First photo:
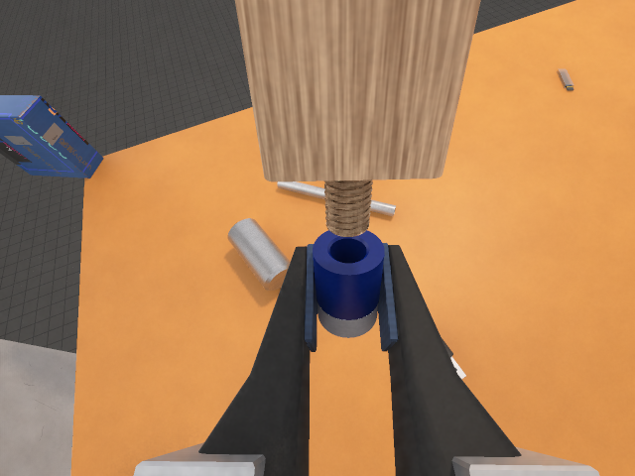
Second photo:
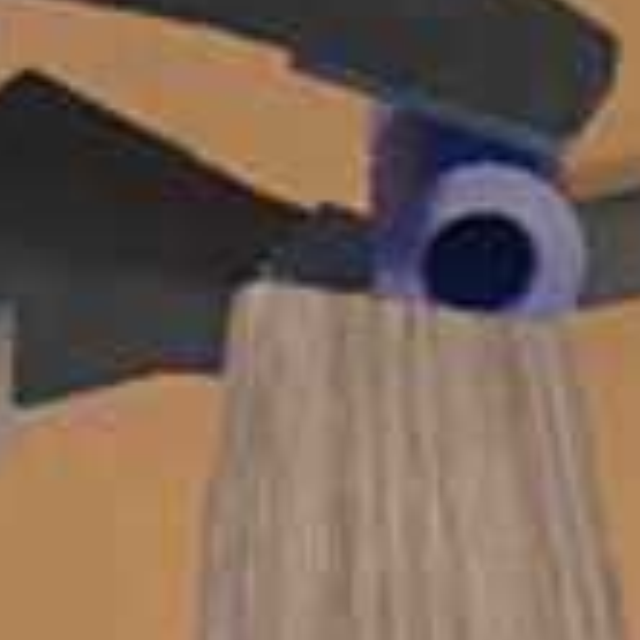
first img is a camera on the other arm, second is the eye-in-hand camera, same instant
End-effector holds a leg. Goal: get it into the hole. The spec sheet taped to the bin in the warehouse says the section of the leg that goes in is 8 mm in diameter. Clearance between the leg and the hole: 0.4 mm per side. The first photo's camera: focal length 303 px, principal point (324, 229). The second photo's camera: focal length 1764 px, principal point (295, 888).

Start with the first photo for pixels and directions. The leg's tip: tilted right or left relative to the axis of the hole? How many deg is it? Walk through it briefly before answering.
Tip at (347, 224)
30 mm back along its center line: (350, 23)
If it were straight, that would be at (350, 23)
The difference has a component of 0.6 px right
At about 8.47 px/mm, that's 0.6 / 8.47 = 0.1 mm
Its back end leans asin(0.1 / 30) = 0° that way
=> 0°
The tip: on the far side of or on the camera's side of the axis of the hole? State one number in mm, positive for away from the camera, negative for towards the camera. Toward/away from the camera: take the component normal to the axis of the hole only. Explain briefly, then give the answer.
The first photo: tip at (347, 224), hole at (348, 248)
The second photo: tip at (368, 337), hole at (479, 268)
Let g be the gap along the axis, d the offset away from the first photo's camera, and s the offset to the right in the first photo
s ≈ -0.2 mm
In the first photo it looks 4.3 mm out along the axis: 0.74 g + 0.67 d = 4.3
In the second photo it looks -8.8 mm across the axis (right is positive): 0.91 d - 0.42 s = -8.8
Solving: g = 14.6 mm, d = -9.8 mm
=> -9.8
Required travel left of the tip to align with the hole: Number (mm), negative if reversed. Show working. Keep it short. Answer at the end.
Tip at (347, 224), hole at (348, 248)
Gap along the axis ≈ 14.6 mm
Pushed straight in, it lands at (346, 279)
Its miss has a component of 0.8 px left
Scale that way ≈ 4.51 px/mm
Offset = 0.8 / 4.51 = 0.2 mm
=> -0.2
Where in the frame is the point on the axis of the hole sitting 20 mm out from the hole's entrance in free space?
(349, 171)
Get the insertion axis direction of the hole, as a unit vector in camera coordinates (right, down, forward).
[0.04, 0.78, 0.62]
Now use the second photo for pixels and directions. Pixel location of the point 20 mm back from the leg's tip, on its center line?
(379, 494)
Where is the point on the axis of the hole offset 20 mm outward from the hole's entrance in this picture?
(501, 403)
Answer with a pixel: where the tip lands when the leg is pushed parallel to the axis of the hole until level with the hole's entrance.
(361, 242)
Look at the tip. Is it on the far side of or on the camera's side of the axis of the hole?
camera's side
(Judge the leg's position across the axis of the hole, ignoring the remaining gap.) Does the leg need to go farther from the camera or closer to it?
Farther from the camera, by 3.7 mm.
